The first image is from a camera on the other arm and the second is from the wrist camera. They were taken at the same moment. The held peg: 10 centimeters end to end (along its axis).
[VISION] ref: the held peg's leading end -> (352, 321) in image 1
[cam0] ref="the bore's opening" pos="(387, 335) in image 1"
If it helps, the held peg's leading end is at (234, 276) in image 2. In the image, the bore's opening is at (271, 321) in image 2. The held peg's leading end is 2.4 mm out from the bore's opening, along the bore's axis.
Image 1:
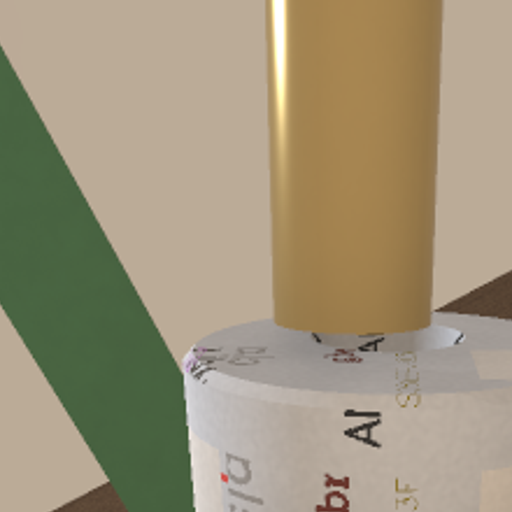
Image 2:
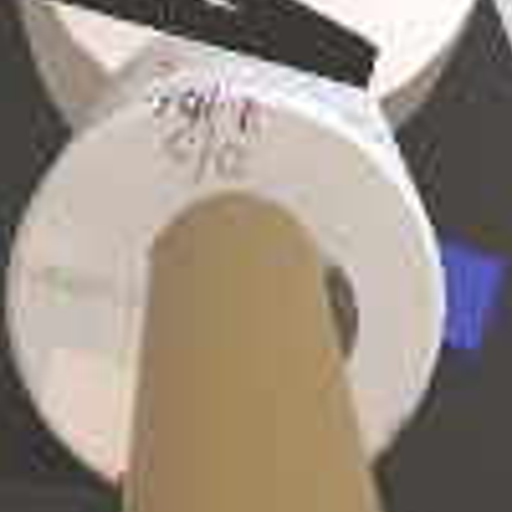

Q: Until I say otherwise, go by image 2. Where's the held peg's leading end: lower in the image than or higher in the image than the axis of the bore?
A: Higher
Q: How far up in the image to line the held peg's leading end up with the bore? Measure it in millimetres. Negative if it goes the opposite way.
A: -4.9
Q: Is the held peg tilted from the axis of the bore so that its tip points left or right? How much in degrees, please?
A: Left, 1.8 degrees
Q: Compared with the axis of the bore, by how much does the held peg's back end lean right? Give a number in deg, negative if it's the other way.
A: 1.8
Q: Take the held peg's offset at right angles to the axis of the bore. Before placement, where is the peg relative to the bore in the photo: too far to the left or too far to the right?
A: It's too far to the left.
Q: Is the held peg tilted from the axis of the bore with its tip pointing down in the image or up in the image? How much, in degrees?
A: Up, 1.2 degrees
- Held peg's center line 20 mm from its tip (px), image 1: (353, 109)
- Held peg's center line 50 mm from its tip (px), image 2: (244, 434)
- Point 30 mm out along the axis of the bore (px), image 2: (272, 403)
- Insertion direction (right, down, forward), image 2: [0.04, -0.31, 0.95]
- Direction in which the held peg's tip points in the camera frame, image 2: [0.01, -0.33, 0.94]
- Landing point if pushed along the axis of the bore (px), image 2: (234, 271)
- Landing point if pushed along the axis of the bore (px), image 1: (352, 344)
